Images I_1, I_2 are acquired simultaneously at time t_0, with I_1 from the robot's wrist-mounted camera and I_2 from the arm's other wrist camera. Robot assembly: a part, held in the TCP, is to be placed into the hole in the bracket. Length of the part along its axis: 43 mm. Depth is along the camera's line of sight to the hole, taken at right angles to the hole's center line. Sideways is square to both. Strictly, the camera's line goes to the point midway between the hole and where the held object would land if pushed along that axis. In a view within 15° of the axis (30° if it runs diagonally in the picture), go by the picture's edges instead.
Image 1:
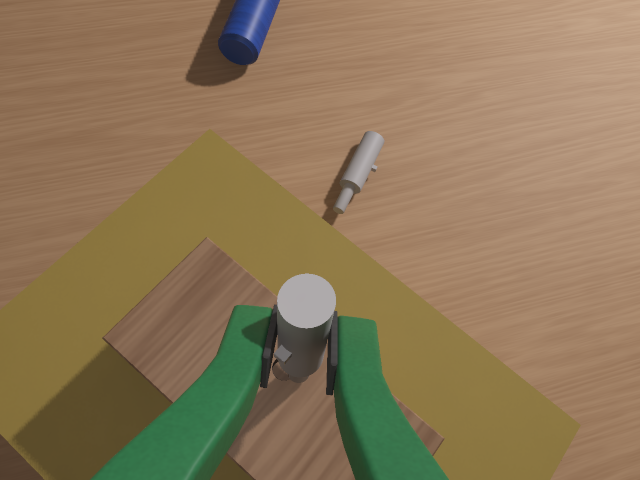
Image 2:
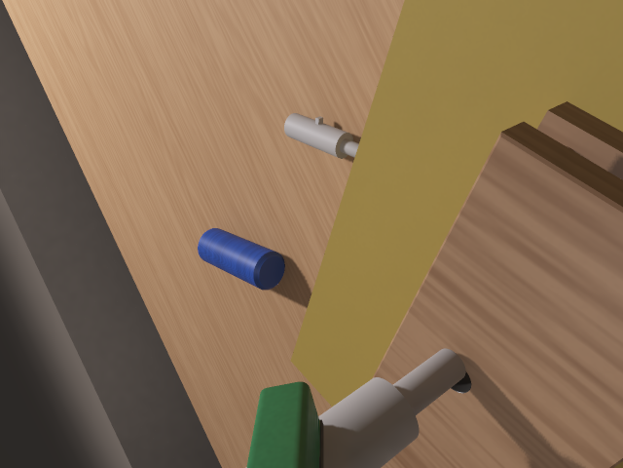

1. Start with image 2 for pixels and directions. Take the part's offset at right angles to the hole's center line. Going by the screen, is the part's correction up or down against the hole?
The correction is down on the screen.
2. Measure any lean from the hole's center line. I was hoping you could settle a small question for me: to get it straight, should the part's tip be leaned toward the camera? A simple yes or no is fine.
No
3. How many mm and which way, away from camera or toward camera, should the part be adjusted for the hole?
3.1 mm away from the camera.
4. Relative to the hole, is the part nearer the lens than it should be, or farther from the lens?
Nearer
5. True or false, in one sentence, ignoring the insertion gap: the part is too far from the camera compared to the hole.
False, it is not too far from the camera.
